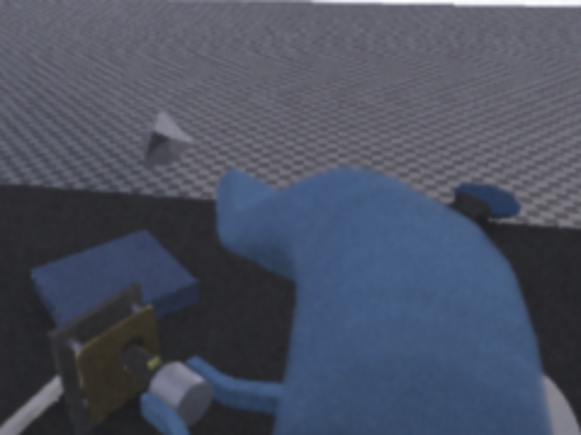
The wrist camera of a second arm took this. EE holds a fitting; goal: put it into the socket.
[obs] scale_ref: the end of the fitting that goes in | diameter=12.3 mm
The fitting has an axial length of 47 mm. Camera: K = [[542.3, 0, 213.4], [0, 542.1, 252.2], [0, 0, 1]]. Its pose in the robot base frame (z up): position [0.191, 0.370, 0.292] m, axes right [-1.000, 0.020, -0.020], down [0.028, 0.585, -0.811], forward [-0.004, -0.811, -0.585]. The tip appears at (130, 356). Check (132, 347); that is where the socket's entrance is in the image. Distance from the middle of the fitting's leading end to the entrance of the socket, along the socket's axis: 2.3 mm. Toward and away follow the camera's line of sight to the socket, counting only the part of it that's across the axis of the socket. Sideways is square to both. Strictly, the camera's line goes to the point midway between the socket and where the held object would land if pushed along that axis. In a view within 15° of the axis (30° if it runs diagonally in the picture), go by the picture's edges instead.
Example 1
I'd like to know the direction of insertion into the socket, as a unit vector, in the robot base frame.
[0.70, -0.71, 0.00]

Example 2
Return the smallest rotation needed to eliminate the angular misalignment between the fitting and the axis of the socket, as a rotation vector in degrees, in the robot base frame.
[-4, -4, 1]

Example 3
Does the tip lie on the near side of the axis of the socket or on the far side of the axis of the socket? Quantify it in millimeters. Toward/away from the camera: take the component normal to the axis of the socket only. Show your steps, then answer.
Tip at (130, 356), socket at (132, 347)
Gap along the axis ≈ 2.3 mm
Pushed straight in, it lands at (127, 353)
Its miss has a component of 0.5 px to the near side
Scale that way ≈ 1.19 px/mm
Offset = 0.5 / 1.19 = 0.4 mm
Final answer: near side, 0.4 mm

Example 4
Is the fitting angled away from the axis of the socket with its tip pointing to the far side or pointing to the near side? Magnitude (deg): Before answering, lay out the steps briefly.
Tip at (130, 356)
30 mm back along its center line: (169, 385)
If it were straight, that would be at (170, 388)
The difference has a component of 3.0 px to the near side
At about 1.12 px/mm, that's 3.0 / 1.12 = 2.7 mm
Its back end leans asin(2.7 / 30) = 5° that way, so its tip points to the far side
Final answer: far side, 5°

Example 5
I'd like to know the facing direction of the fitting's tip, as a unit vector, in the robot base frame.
[0.69, -0.72, -0.09]
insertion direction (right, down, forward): [-0.72, -0.40, 0.57]
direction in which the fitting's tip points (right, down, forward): [-0.70, -0.33, 0.64]
